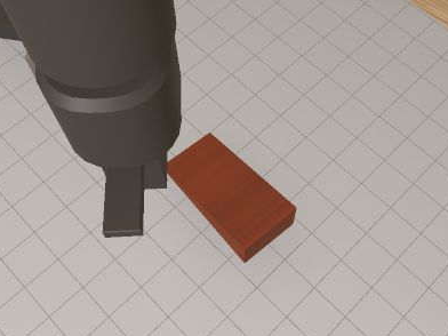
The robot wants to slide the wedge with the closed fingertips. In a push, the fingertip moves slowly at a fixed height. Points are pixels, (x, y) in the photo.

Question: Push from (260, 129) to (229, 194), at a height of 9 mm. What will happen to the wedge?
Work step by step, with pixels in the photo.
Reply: In the photo, it goes mostly down.
The center of mass is at (237, 202).
The push's line passes left of the center of mass.
Pushing down, left of the center of mass, turns it counterclockwise.
Answer: It slides, and turns counterclockwise by about 35° (seen from above).
